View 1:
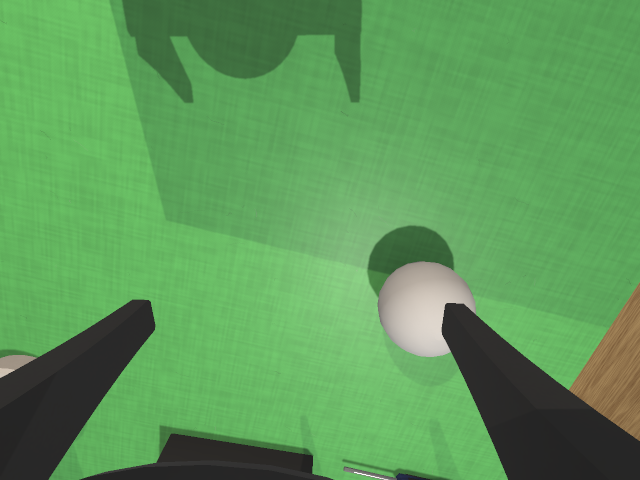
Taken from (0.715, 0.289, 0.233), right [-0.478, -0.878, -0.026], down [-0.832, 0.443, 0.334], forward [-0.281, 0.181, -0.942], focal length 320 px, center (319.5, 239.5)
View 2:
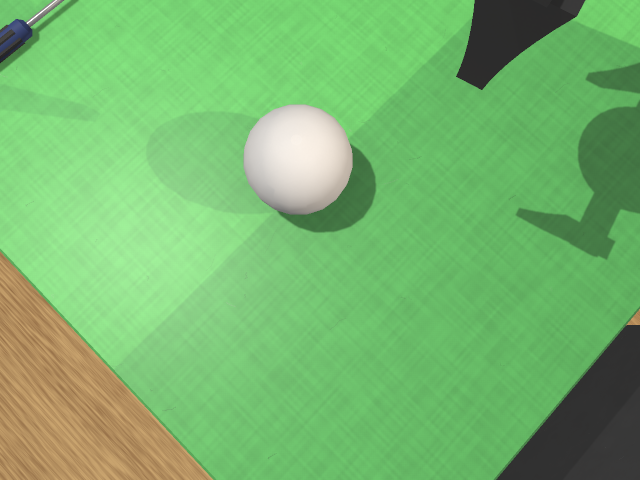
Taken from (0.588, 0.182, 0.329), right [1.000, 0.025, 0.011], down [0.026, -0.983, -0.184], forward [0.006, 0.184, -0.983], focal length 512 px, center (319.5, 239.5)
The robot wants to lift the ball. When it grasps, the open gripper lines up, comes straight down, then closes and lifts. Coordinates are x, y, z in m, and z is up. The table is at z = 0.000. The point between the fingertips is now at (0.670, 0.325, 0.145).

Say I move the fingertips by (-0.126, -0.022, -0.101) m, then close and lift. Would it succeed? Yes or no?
No

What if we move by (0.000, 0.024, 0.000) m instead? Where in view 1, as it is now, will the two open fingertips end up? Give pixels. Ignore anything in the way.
(96, 342) and (373, 346)

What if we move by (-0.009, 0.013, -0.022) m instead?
(170, 315) and (402, 318)

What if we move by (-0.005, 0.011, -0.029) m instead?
(176, 295) and (398, 297)
